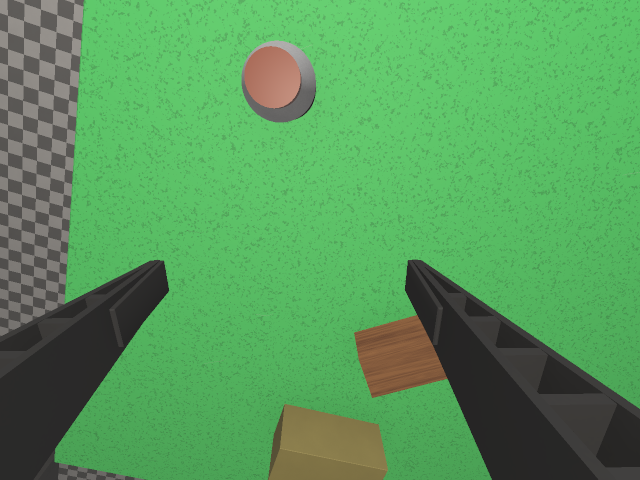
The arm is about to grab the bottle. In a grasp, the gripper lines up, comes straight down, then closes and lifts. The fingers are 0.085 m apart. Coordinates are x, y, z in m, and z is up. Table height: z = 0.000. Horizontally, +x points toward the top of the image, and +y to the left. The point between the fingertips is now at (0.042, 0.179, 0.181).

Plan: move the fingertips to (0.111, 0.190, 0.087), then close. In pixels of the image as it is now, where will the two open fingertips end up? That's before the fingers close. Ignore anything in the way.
(197, 83) and (354, 84)

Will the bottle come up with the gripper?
Yes
